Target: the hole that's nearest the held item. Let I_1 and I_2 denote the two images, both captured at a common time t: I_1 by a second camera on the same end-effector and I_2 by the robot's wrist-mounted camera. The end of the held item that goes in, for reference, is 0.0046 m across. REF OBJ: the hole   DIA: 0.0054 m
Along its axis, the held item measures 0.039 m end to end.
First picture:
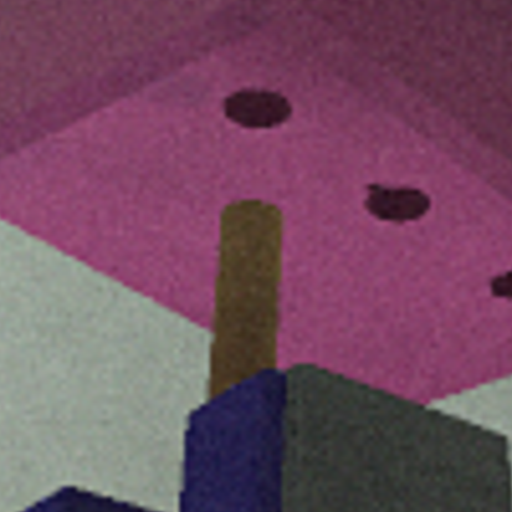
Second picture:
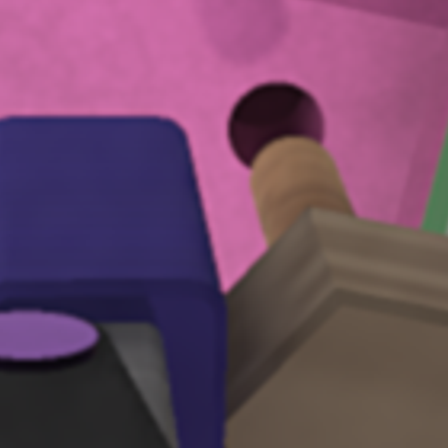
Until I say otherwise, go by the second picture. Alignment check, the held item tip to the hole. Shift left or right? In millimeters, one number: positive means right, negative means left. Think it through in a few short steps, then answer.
Tip at x=294, y=180, hole at x=276, y=129
Gap along the axis ≈ 9.7 mm
Pushed straight in, it lands at x=277, y=131
Its miss has a component of 0.8 px right
Scale that way ≈ 18.45 px/mm
Offset = 0.8 / 18.45 = 0.0 mm
Answer: 0.0
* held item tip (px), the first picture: x=252, y=216
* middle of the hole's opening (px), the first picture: x=257, y=108
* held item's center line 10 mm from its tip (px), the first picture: x=244, y=338
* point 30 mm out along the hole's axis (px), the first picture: x=233, y=477
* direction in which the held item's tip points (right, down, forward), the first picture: [0.00, -0.81, 0.58]
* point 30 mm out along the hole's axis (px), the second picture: x=334, y=303
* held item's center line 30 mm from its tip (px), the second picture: x=361, y=379
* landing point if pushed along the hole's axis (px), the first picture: x=259, y=109
